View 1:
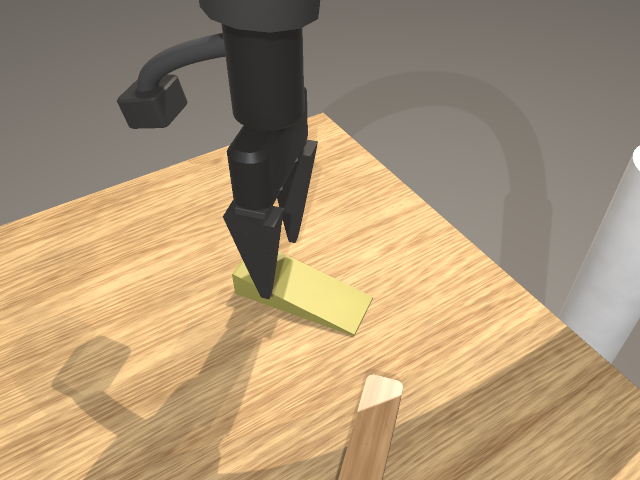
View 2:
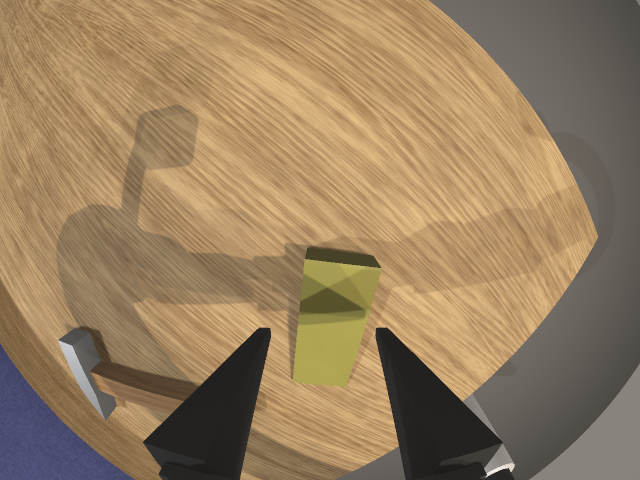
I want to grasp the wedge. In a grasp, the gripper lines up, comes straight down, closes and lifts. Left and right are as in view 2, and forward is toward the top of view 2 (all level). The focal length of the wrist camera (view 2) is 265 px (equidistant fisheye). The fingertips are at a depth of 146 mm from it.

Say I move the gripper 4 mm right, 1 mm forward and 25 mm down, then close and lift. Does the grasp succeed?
Yes.

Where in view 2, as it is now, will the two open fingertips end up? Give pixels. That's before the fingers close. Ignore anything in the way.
[283, 309] and [374, 309]

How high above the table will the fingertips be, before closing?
12 mm
